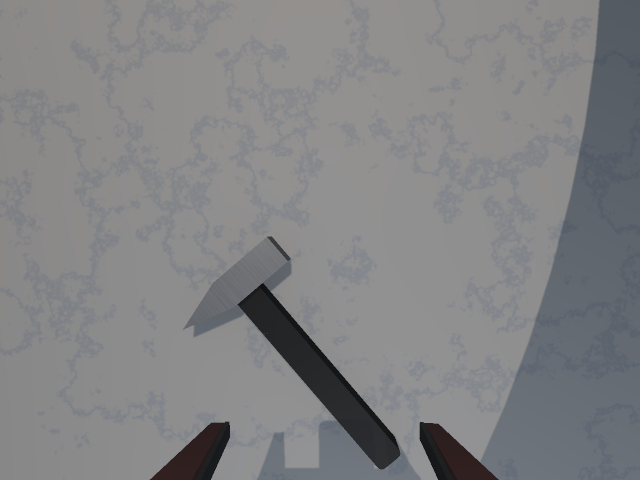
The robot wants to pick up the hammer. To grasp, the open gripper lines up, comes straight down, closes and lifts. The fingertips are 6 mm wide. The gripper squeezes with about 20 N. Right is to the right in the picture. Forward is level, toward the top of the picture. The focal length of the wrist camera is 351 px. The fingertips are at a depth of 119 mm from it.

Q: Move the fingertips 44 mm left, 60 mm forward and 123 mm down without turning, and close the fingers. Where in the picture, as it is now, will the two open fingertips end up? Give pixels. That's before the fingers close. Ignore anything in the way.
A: [213, 240] and [306, 240]

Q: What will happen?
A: It slips out as the fingers close.
